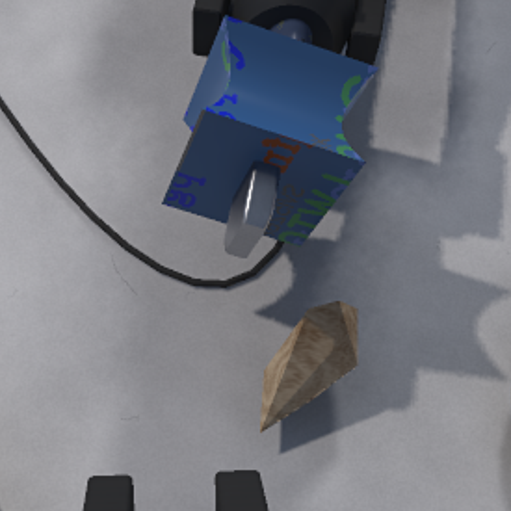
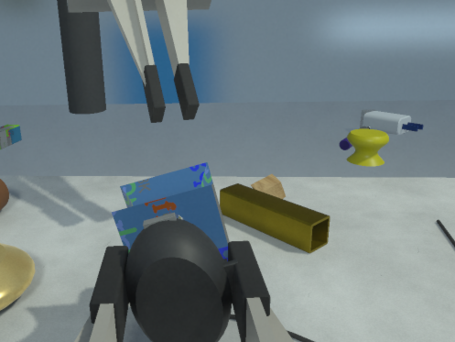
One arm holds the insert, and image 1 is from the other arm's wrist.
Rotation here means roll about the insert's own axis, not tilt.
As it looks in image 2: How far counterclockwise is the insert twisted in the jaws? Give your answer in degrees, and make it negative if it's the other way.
14
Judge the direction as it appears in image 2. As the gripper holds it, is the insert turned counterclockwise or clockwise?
counterclockwise
